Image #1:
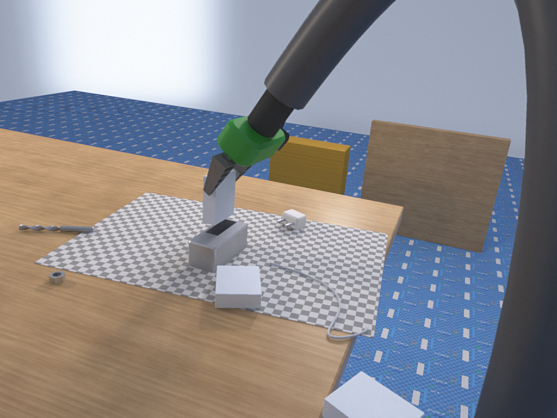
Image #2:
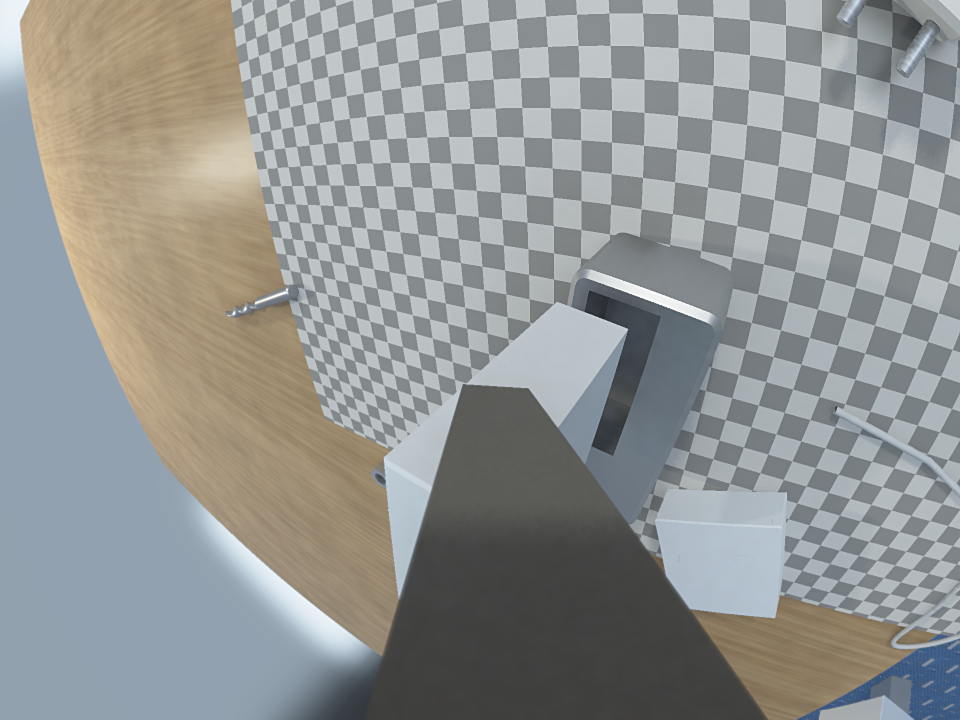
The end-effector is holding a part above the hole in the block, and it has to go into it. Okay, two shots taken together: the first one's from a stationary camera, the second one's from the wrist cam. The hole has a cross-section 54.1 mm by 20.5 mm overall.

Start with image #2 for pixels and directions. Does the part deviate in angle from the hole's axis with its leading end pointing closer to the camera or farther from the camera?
farther

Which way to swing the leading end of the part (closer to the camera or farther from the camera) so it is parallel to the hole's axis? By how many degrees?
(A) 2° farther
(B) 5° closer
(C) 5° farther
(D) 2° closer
D

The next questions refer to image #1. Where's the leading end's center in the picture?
(218, 218)

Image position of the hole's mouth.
(221, 227)

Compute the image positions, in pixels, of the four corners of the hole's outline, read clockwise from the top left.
(204, 232), (224, 218), (237, 221), (217, 235)

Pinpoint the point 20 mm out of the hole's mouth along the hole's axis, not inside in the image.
(221, 213)

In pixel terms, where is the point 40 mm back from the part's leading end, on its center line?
(219, 191)

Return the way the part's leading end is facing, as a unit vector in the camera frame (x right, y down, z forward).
[-0.08, 0.94, 0.34]

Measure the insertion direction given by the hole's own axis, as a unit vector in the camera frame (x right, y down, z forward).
[-0.07, 0.92, 0.38]

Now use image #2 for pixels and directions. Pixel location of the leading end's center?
(572, 395)

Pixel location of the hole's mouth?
(603, 381)

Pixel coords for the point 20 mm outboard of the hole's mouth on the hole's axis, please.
(577, 421)

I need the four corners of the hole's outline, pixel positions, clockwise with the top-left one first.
(589, 290), (660, 316), (613, 456), (557, 431)

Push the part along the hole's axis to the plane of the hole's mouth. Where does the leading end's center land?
(587, 373)

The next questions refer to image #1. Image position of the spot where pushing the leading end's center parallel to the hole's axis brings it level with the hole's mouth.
(218, 226)

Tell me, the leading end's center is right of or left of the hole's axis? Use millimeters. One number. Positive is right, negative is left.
-4

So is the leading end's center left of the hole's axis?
yes
